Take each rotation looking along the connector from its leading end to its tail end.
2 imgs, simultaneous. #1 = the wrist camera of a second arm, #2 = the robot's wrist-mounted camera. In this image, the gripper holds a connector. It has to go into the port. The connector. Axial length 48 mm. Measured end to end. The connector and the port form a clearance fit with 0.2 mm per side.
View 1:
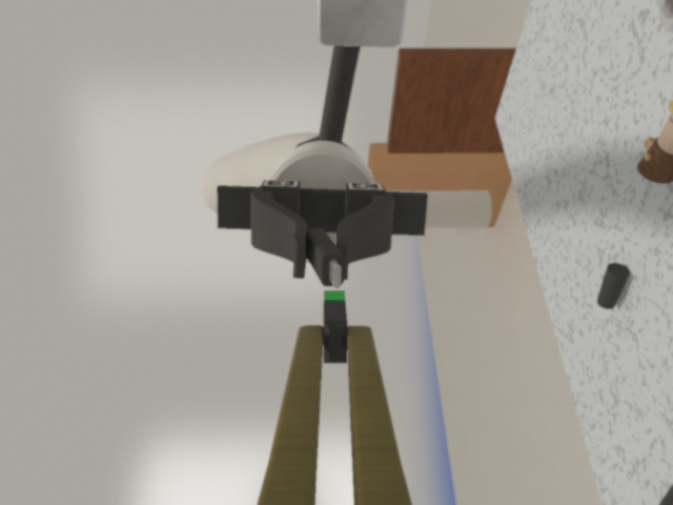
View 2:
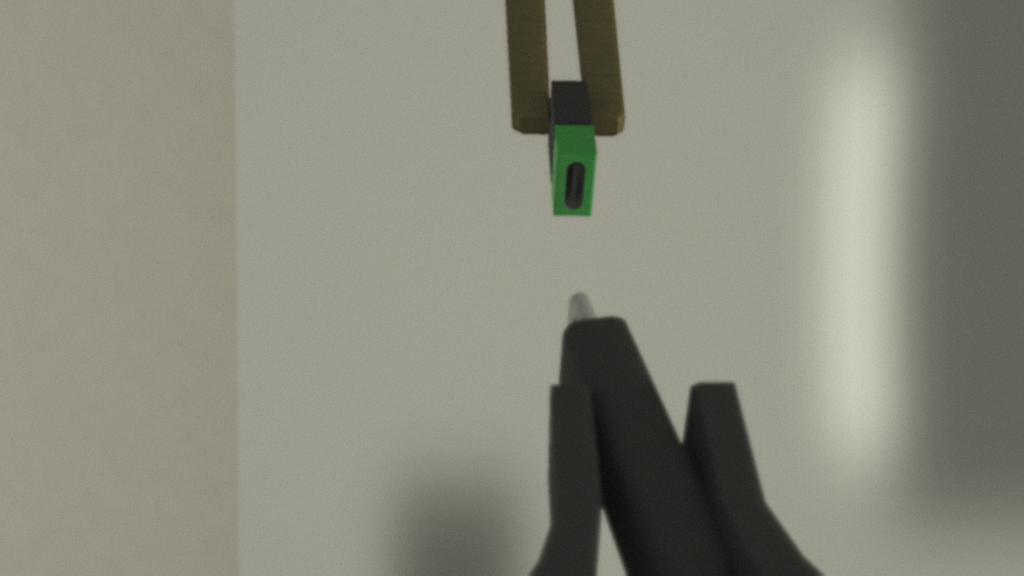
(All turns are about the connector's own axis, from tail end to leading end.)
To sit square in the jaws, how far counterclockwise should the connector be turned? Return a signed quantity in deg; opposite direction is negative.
-2
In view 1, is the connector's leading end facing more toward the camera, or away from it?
Toward
